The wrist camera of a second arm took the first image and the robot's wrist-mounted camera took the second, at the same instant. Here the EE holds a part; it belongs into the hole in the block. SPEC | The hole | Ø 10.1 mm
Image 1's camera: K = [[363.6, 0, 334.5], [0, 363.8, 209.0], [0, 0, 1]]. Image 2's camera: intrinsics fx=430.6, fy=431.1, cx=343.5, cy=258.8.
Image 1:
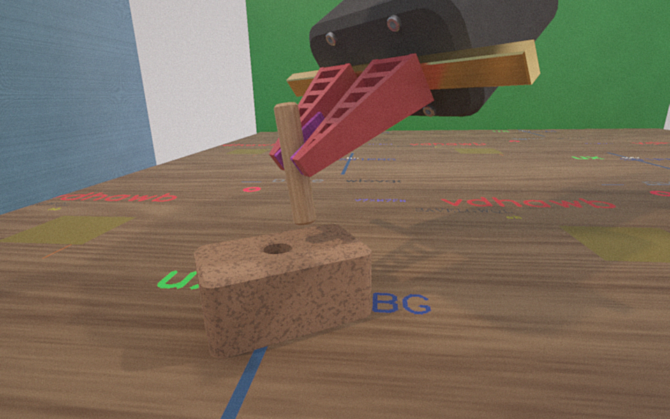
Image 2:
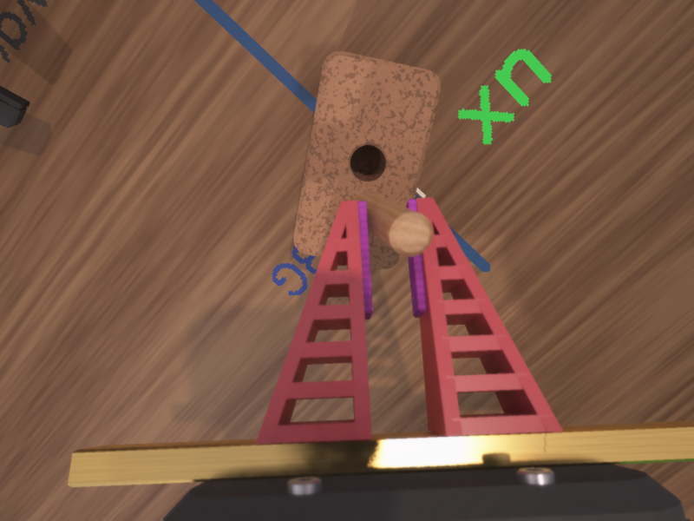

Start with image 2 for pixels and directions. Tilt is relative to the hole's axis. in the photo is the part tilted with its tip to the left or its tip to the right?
left
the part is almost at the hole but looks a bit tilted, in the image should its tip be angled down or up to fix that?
its tip should be angled up.
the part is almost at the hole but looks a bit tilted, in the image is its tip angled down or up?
its tip is angled down.
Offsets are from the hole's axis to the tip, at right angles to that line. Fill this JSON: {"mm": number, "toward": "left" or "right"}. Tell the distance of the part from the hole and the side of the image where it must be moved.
{"mm": 0.8, "toward": "right"}
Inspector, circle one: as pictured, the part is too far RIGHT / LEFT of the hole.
Left
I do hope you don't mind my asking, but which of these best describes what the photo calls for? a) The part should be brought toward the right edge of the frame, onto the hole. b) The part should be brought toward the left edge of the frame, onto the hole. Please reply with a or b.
a
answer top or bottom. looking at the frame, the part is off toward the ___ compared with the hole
bottom
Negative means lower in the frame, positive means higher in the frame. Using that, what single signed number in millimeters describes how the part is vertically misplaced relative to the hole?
-11.2 mm
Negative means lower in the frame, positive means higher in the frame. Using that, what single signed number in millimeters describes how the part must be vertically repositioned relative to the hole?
+11.2 mm
